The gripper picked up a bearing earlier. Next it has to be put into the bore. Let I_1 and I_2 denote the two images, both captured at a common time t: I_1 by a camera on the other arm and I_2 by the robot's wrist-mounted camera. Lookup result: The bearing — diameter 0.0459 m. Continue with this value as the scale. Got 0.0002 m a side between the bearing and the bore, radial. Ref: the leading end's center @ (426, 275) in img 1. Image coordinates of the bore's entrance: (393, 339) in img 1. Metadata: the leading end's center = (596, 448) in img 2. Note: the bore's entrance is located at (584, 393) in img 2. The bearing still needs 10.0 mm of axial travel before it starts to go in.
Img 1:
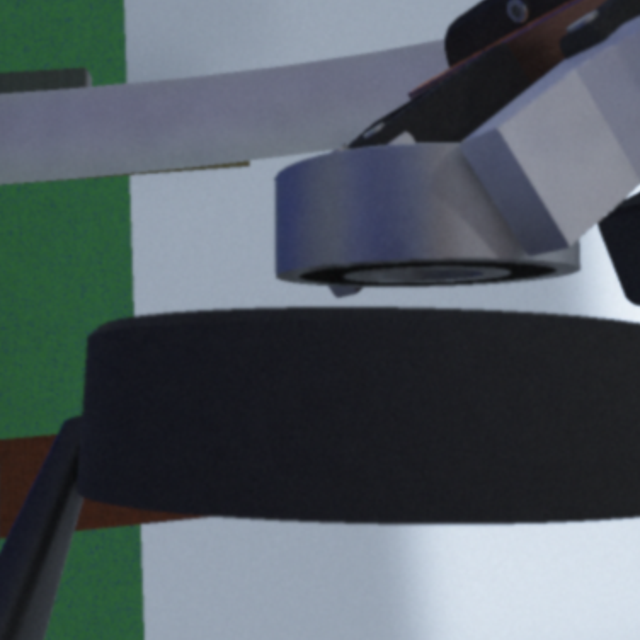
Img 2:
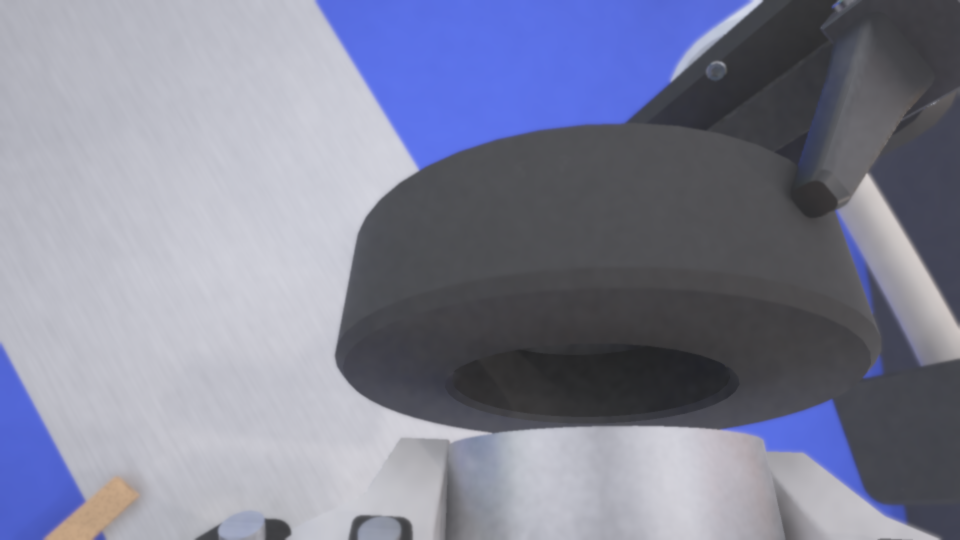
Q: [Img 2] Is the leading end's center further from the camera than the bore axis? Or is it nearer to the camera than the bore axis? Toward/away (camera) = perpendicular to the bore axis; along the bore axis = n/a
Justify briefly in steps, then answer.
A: Img 2: leading end at (596, 448), bore at (584, 393)
Img 1: leading end at (426, 275), bore at (393, 339)
Let g be the gap along the axis, d the offset away from img 2's camera, and s the offset to the right in img 2
s ≈ 1.4 mm
In img 2 it looks 8.3 mm out along the axis: 0.97 g + 0.26 d = 8.3
In img 1 it looks 4.9 mm across the axis (right is positive): -0.75 d + 0.66 s = 4.9
Solving: g = 10.0 mm, d = -5.3 mm
Answer: nearer
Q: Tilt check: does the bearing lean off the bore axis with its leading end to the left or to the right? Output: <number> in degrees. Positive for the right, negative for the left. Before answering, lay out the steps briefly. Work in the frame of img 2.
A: Leading end at (596, 448)
10 mm back along its center line: (603, 520)
If it were straight, that would be at (601, 520)
The difference has a component of 1.5 px to the right
At about 7.07 px/mm, that's 1.5 / 7.07 = 0.2 mm
Its tail end leans asin(0.2 / 10) = 1° that way, so its leading end points to the left
Answer: -1
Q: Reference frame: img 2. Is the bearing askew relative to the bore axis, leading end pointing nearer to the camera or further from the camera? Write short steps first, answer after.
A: If it were straight, the bearing would be seen about 80° from end-on
It's seen about 84° from end-on
Its tail end leans 84 - 80 = 4° further from the camera, so its leading end points nearer to the camera
Answer: nearer
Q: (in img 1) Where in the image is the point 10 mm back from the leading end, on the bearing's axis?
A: (425, 210)
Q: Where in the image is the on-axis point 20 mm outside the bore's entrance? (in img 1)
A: (395, 207)
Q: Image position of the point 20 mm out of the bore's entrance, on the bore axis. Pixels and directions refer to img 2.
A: (592, 521)
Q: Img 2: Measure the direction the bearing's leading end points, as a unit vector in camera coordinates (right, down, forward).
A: [0.01, -0.90, 0.43]
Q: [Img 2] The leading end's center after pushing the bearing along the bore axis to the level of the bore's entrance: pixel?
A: (592, 384)
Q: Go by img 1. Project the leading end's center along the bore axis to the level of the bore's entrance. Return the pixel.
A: (426, 341)
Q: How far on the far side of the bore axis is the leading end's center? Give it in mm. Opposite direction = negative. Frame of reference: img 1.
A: 2.5
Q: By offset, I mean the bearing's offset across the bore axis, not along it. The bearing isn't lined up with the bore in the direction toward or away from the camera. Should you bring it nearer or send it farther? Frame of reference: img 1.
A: Nearer
